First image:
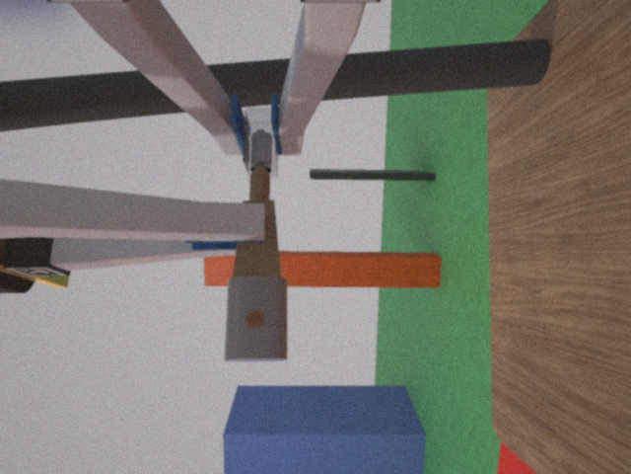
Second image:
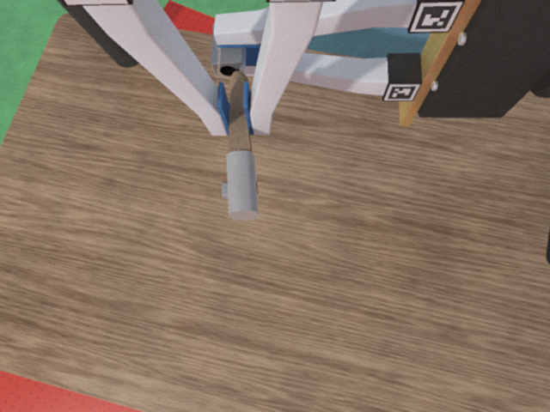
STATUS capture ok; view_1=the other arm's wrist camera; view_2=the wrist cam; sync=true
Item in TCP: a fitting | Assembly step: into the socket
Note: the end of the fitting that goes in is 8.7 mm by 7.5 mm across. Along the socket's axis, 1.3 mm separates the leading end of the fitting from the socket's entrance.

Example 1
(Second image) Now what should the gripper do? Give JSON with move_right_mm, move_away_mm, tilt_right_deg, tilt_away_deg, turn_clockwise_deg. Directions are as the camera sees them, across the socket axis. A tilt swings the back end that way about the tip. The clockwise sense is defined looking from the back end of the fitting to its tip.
{"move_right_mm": -4.3, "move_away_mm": 0.6, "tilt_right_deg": -4, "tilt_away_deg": 0, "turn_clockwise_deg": -3}
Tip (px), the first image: [260, 168]
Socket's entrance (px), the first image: [260, 170]
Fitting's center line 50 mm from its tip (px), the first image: [257, 298]
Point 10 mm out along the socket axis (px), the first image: [260, 194]
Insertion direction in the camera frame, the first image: [0.00, -0.96, 0.28]
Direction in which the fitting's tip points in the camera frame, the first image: [-0.02, -0.94, 0.35]
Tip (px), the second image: [237, 73]
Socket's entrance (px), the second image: [228, 71]
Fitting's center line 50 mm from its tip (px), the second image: [242, 172]
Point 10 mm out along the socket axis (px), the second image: [227, 89]
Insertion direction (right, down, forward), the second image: [0.01, -0.97, 0.26]
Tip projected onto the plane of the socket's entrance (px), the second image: [237, 71]
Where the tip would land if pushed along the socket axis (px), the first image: [260, 165]
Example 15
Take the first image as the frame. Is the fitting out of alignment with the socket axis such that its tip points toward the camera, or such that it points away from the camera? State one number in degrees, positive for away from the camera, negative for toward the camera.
4.4
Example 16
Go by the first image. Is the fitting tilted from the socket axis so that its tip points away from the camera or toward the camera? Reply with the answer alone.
Away
